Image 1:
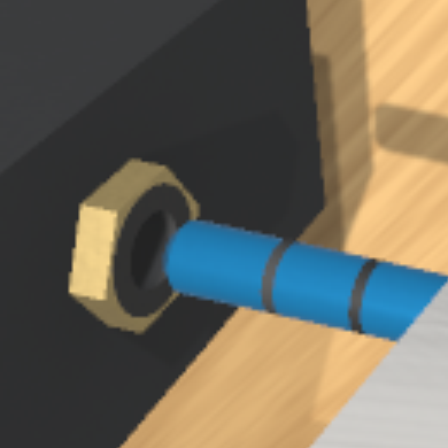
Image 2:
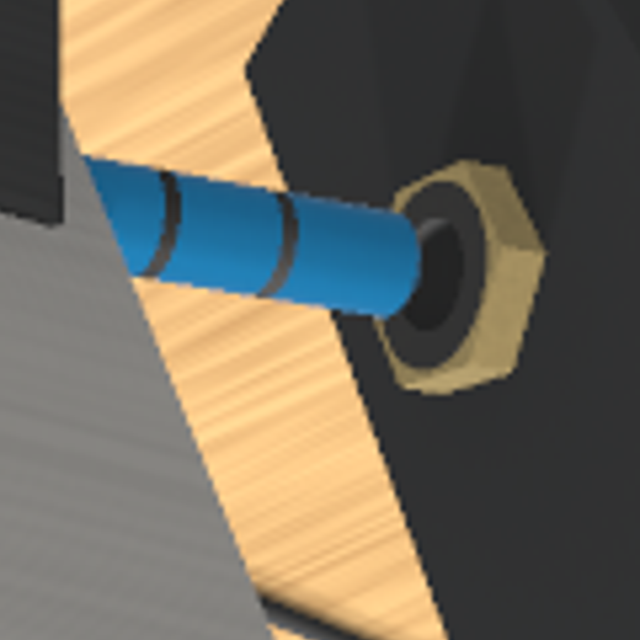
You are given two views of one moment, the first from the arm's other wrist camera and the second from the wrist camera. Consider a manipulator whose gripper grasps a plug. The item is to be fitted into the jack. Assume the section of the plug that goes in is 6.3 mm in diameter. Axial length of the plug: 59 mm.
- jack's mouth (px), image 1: (154, 250)
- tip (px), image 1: (178, 254)
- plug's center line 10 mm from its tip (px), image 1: (291, 279)
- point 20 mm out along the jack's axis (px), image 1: (381, 301)
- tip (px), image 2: (401, 266)
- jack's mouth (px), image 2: (431, 274)
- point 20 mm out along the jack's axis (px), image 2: (132, 223)
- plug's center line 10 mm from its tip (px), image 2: (255, 241)
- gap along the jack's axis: 2.0 mm
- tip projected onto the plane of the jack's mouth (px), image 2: (430, 271)
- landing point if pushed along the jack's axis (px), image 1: (155, 249)

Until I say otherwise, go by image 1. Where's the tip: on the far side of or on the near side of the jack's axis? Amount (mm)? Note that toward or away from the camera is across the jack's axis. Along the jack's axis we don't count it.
0.2 mm to the far side
